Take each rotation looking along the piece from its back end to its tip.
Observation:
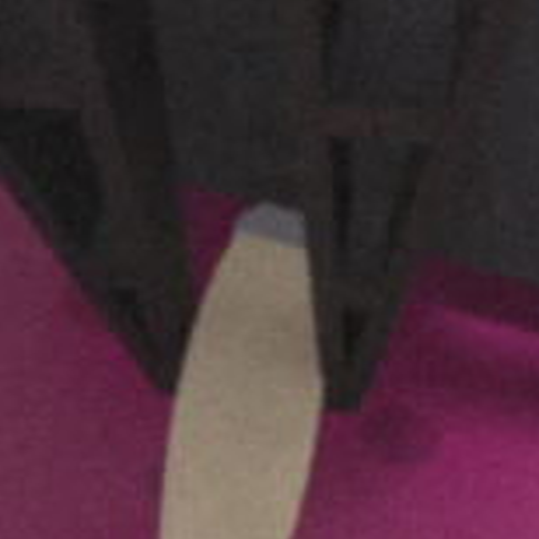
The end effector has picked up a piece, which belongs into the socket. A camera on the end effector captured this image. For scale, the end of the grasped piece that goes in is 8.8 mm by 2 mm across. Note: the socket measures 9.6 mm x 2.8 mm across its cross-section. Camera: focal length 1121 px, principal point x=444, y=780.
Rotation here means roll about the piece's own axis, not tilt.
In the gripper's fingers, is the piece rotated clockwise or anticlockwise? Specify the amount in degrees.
Clockwise, 13 degrees
